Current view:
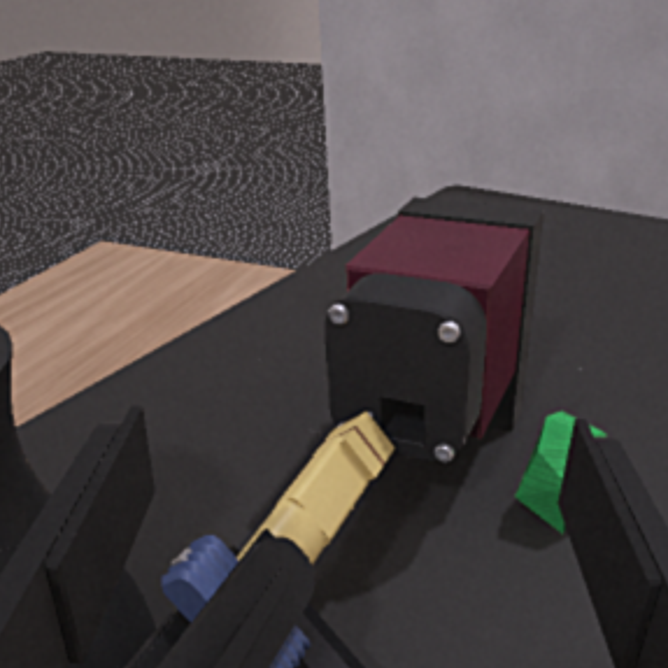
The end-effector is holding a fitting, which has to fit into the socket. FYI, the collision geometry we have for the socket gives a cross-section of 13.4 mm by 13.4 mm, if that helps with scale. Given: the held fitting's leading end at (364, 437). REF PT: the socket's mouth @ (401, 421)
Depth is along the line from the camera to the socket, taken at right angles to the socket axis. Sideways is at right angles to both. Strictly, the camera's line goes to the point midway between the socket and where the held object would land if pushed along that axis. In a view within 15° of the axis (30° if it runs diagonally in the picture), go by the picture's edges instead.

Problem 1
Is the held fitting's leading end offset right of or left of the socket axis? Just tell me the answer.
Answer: left

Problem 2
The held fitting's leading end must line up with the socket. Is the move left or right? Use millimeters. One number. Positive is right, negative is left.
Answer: 6.0

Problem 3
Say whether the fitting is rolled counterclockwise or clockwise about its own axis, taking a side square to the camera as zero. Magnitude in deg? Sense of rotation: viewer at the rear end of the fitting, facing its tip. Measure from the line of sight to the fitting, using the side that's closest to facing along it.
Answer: clockwise, 22°

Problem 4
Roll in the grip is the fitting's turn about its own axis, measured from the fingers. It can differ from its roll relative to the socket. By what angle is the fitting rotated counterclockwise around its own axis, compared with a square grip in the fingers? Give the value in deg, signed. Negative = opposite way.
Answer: -2

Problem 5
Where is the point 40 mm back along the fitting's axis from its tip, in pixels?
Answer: (300, 527)

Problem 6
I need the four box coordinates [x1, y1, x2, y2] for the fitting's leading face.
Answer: [336, 412, 393, 461]

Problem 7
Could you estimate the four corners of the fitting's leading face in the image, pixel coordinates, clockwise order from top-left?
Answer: (336, 428), (367, 412), (393, 446), (362, 461)

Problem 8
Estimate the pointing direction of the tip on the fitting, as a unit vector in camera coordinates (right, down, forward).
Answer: [0.39, -0.55, 0.74]

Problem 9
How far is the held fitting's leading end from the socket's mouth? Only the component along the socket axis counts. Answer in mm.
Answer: 11.9 mm

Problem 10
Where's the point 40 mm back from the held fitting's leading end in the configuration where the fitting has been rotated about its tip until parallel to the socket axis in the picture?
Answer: (300, 527)
